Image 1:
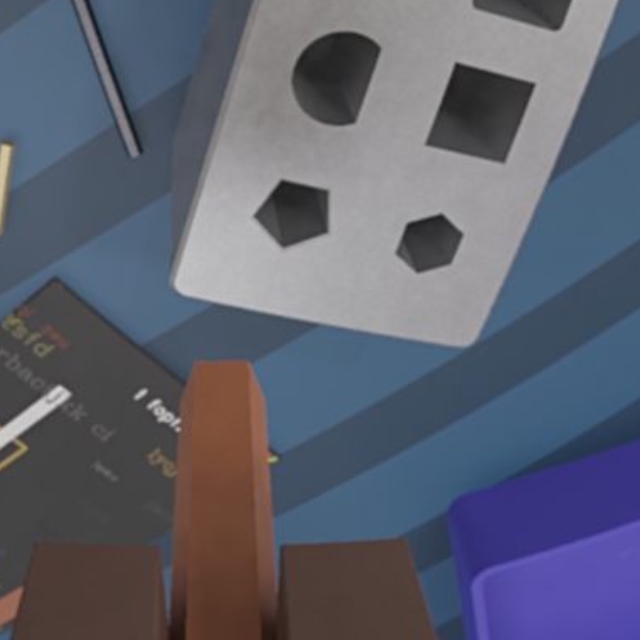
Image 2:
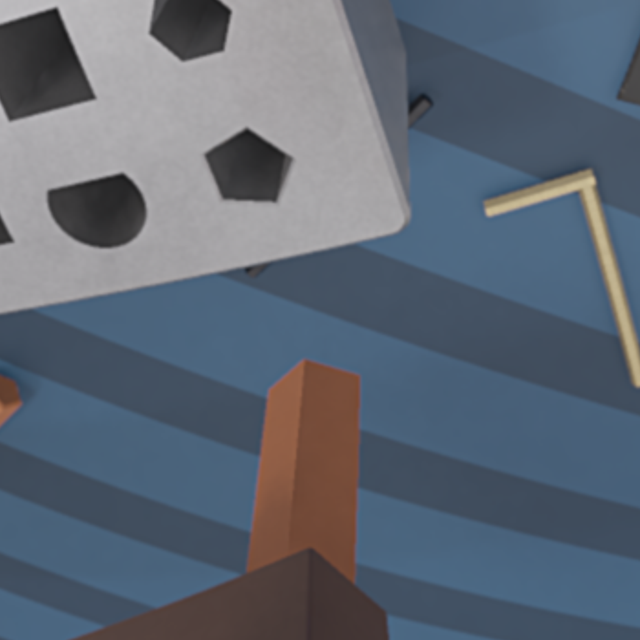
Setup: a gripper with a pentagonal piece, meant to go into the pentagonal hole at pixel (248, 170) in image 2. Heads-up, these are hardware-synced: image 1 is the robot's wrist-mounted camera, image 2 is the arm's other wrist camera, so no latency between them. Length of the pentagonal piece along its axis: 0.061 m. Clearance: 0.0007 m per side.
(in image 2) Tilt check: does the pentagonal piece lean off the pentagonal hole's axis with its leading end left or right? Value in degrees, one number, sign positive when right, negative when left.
-1

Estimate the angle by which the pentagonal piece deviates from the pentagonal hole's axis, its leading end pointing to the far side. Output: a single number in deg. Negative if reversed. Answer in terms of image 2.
-2

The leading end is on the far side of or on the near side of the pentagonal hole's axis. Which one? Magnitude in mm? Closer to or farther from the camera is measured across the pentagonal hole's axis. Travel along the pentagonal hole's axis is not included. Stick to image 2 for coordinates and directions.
5 mm to the far side

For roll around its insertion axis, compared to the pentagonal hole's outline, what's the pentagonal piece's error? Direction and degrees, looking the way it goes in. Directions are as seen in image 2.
Counterclockwise 16°

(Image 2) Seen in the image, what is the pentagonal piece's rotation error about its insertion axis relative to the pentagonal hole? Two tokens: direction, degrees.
anticlockwise 16

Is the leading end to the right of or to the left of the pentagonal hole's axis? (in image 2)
Right

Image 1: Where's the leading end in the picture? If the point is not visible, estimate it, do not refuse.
(222, 386)

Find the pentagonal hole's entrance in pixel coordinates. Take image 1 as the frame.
(295, 215)

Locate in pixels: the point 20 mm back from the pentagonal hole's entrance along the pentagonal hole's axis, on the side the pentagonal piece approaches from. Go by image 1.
(313, 294)

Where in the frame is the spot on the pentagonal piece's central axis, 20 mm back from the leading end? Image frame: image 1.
(222, 513)

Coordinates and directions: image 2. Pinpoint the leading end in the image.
(318, 388)

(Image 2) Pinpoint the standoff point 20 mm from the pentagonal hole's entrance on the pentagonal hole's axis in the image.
(224, 268)

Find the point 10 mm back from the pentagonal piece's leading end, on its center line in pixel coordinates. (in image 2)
(313, 464)

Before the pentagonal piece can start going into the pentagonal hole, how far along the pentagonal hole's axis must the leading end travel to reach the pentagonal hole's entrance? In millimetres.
31 mm

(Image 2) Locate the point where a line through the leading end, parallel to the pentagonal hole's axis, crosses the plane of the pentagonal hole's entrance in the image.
(334, 219)

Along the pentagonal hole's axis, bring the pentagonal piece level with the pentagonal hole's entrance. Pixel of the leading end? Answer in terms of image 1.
(213, 249)

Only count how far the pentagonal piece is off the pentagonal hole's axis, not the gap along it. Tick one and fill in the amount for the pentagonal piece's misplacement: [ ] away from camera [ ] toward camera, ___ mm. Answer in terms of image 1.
Away from camera, 4 mm

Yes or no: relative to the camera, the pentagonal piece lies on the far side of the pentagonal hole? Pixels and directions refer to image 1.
Yes
